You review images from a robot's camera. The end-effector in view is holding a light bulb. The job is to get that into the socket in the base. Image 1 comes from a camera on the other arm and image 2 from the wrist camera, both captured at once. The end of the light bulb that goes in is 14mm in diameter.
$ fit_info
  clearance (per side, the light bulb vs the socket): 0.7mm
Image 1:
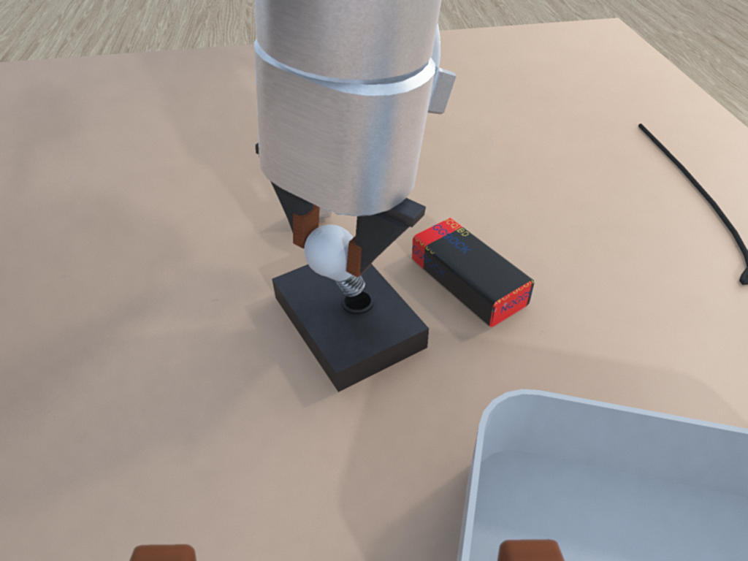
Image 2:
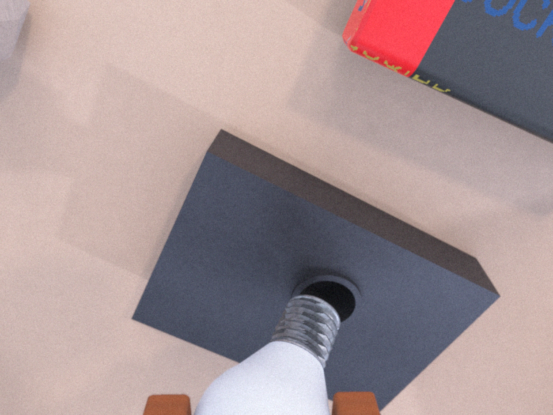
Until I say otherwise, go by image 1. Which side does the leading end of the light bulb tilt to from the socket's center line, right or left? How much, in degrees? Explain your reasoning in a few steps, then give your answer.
Leading end at (354, 288)
30 mm back along its center line: (331, 251)
If it were straight, that would be at (352, 248)
The difference has a component of 21.4 px left
At about 1.87 px/mm, that's 21.4 / 1.87 = 11.4 mm
Its tail end leans asin(11.4 / 30) = 22° that way, so its leading end points right
So: right, 22°

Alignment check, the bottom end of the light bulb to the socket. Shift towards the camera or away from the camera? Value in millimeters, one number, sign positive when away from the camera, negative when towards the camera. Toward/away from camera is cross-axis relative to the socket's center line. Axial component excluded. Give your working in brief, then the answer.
Image 1: leading end at (354, 288), socket at (357, 300)
Image 2: leading end at (314, 312), socket at (326, 303)
Let g be the gap along the axis, d the offset away from image 1's camera, and s the offset to the right in image 1
s ≈ -1.4 mm
In image 1 it looks 7.0 mm out along the axis: 0.69 g + 0.72 d = 7.0
In image 2 it looks 2.1 mm out along the axis: 0.66 g - 0.65 d - 0.37 s = 2.1
Solving: g = 6.2 mm, d = 3.8 mm
So: -3.8

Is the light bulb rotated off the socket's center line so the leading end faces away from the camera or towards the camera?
towards
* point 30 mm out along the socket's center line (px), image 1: (355, 261)
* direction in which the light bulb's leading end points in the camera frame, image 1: [0.40, 0.66, 0.63]
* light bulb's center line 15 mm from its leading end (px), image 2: (291, 365)
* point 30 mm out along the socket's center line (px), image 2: (332, 407)
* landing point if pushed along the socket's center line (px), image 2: (313, 296)
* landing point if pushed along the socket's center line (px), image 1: (355, 295)

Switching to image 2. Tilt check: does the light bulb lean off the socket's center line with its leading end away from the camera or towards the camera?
towards

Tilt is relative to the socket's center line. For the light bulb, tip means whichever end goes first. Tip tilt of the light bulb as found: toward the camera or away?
As found, the tip is tilted 10° toward the camera.
